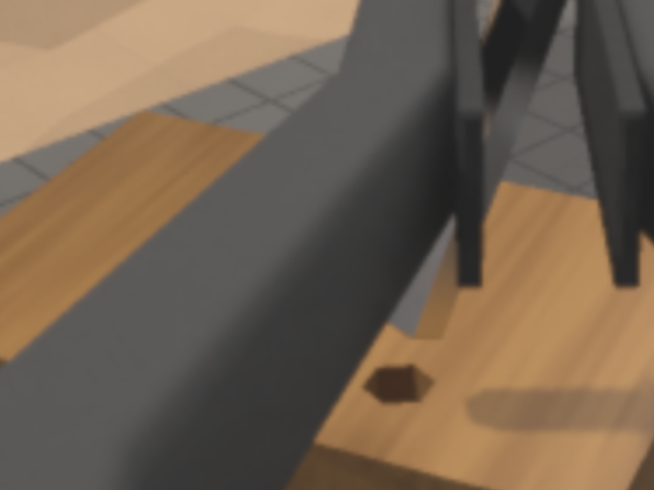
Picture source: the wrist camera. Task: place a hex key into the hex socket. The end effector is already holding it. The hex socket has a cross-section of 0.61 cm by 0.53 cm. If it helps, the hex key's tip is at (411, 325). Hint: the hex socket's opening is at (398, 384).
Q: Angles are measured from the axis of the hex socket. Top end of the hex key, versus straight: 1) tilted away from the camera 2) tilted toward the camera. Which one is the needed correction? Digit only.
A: 2
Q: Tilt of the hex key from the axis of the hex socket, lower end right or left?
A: left
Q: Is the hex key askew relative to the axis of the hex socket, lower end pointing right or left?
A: left
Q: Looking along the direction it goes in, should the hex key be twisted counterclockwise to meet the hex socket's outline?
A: No.
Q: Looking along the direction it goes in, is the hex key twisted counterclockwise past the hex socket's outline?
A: Yes.
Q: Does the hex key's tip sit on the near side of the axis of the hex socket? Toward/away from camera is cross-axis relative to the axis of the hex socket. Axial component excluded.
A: yes
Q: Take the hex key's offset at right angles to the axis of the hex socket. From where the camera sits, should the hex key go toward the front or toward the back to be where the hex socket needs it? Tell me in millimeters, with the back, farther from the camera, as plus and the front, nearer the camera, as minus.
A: +2.6 mm
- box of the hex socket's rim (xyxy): [363, 364, 434, 404]
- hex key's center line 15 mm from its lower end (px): (473, 154)
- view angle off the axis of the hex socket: 56°
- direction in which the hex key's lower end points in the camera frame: [-0.32, 0.93, 0.19]
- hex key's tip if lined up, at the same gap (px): (397, 307)
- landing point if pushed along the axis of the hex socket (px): (412, 403)
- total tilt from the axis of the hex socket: 20°
